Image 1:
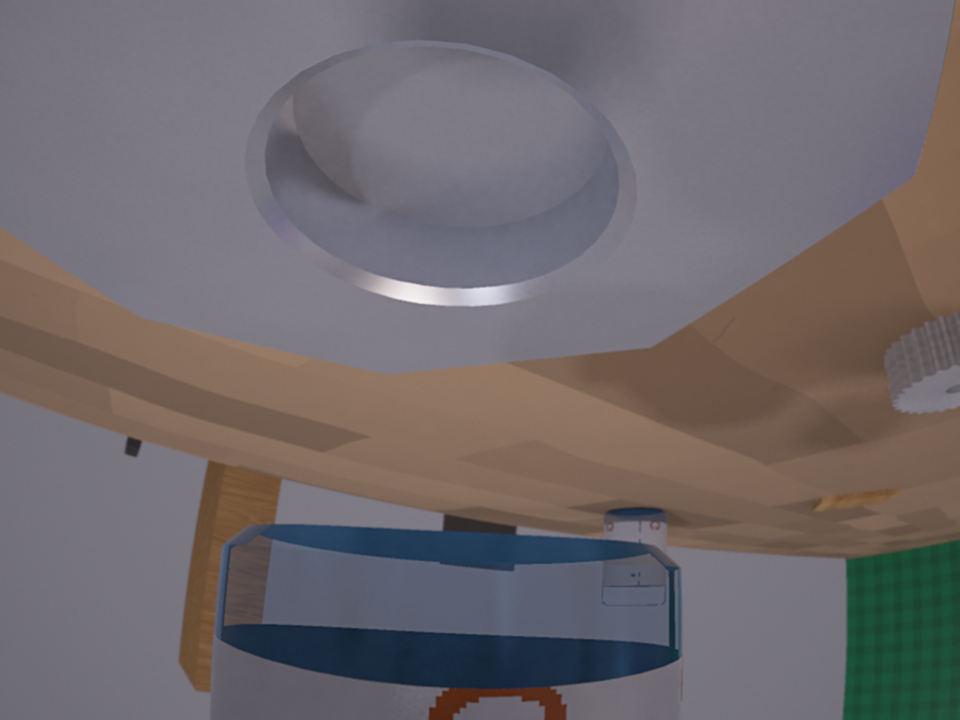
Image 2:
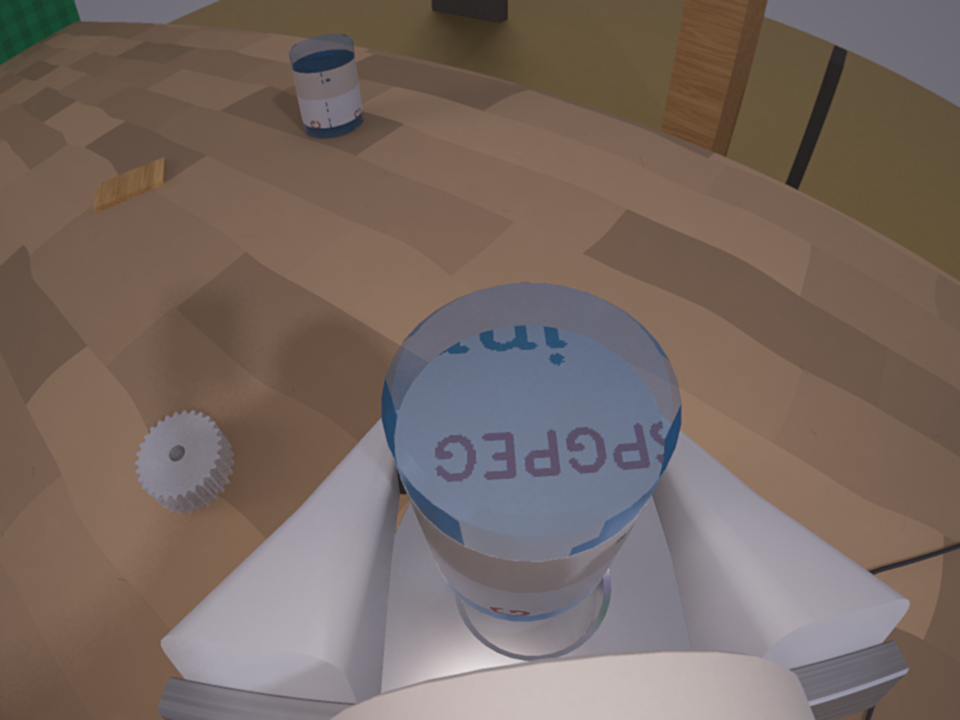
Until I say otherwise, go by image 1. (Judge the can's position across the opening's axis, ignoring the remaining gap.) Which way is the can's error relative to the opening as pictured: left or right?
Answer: Right
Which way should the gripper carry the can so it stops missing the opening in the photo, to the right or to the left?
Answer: It should carry it to the left.
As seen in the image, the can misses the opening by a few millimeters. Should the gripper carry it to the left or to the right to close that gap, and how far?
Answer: To the left, 6.0 mm
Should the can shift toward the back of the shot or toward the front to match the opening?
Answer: Toward the front
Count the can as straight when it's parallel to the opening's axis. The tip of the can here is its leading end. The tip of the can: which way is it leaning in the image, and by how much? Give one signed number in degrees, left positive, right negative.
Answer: 2°
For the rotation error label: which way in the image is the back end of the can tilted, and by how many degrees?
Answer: Right, 2°
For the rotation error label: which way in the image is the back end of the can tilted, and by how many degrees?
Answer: Right, 2°
